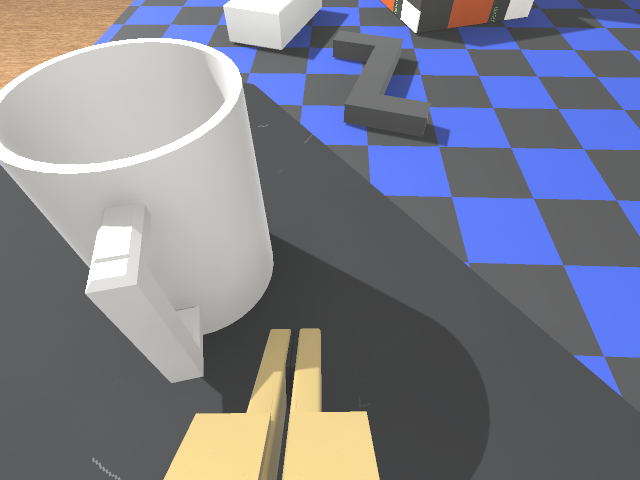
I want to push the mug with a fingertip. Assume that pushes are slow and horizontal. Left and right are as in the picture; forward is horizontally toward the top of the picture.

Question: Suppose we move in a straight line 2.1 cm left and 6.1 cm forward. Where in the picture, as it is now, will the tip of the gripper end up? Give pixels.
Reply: (258, 228)

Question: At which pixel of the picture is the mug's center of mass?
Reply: (173, 222)

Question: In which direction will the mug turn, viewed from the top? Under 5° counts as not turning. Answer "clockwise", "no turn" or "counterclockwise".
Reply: counterclockwise

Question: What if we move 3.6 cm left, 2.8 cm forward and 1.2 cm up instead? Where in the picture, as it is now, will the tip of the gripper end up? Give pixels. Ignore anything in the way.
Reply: (210, 270)

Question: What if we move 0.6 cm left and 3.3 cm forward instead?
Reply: (285, 276)

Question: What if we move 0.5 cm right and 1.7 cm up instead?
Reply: (307, 327)

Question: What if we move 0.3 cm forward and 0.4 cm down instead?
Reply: (296, 342)

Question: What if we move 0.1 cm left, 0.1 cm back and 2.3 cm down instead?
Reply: (297, 368)
